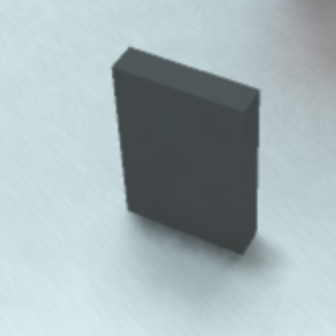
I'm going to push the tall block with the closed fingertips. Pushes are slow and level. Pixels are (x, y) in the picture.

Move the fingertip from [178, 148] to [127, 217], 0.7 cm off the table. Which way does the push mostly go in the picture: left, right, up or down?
down

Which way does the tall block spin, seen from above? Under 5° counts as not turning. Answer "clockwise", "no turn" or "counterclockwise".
counterclockwise
